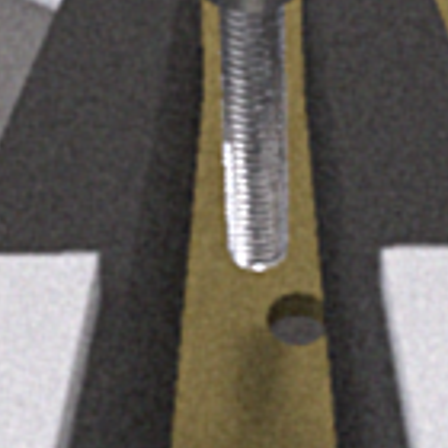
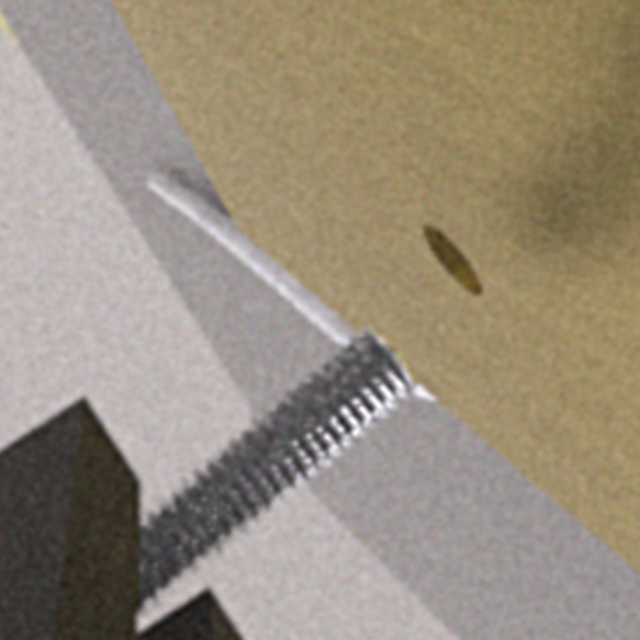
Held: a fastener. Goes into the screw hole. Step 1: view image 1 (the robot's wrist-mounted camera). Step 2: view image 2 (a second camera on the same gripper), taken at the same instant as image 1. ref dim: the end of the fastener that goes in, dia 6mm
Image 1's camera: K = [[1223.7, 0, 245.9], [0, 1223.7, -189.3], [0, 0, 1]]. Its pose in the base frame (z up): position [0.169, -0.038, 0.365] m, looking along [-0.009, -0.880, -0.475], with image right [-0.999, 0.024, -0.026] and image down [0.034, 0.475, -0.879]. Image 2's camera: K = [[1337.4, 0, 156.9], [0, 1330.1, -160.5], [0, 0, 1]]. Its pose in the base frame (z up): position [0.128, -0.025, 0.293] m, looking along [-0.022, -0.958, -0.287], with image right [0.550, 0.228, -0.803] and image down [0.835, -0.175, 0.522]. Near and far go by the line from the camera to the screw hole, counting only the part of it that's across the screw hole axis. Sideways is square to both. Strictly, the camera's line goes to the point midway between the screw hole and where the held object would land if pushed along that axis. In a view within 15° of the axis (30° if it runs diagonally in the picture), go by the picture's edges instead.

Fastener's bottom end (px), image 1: [258, 247]
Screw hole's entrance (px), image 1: [297, 318]
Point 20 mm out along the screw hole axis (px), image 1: [296, 169]
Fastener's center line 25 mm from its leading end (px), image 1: [252, 47]
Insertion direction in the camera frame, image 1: [0.03, 0.88, 0.48]
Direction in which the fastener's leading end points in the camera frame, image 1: [0.03, 0.88, 0.48]
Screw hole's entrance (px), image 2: [451, 259]
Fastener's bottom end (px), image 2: [391, 357]
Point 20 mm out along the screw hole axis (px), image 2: [242, 431]
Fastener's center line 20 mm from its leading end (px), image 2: [179, 535]
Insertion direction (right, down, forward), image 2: [0.80, -0.52, 0.29]
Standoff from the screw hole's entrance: 7.4 mm
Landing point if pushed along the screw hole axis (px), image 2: [464, 295]
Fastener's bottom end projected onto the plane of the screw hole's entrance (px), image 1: [260, 299]
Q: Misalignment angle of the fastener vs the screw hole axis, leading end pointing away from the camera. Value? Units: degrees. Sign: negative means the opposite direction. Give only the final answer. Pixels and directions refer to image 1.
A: 0.0
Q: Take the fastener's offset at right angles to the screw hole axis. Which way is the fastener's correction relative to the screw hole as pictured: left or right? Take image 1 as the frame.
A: Right
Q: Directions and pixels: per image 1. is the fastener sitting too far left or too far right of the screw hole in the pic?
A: too far left
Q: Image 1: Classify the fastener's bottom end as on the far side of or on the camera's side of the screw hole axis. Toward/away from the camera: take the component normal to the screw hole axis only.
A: Far side
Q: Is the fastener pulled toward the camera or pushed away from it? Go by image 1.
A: pushed
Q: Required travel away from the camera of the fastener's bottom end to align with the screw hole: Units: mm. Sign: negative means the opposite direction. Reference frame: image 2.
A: -3.6
